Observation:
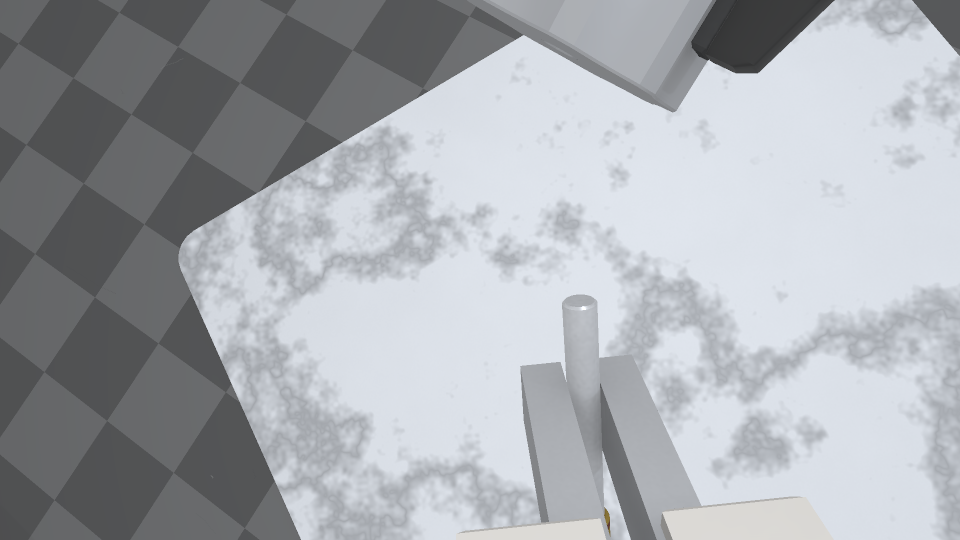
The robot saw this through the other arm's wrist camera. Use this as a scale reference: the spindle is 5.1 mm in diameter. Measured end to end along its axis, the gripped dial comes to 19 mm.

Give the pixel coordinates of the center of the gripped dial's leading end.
(560, 50)
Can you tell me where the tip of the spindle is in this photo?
(579, 300)
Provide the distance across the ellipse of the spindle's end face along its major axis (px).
35 px
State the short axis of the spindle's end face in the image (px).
14 px
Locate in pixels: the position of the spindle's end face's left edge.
(561, 301)
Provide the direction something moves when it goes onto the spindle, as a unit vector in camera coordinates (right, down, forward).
[0.10, 0.93, 0.35]
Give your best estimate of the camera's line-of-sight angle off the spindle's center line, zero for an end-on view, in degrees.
66 degrees
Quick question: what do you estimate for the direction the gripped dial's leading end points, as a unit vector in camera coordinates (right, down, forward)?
[-0.46, 0.82, 0.33]
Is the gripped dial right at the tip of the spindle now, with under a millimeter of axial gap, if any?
No
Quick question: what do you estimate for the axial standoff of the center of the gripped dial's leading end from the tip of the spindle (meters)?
0.0346 m
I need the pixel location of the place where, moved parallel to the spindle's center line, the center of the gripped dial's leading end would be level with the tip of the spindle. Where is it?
(572, 298)
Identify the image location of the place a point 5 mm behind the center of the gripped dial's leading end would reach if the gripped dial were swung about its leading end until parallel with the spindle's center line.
(558, 7)
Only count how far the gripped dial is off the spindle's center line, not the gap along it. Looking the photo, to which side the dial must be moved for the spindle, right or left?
Right
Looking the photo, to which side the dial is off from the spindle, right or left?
Left
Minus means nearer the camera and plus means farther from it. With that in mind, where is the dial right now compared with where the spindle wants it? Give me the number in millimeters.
+0.9 mm
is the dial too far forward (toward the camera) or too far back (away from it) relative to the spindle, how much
too far back, 0.9 mm
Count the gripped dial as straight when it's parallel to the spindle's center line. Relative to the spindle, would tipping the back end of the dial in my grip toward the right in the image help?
No
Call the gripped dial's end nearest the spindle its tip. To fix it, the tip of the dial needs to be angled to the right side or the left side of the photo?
It needs to be angled to the right side.
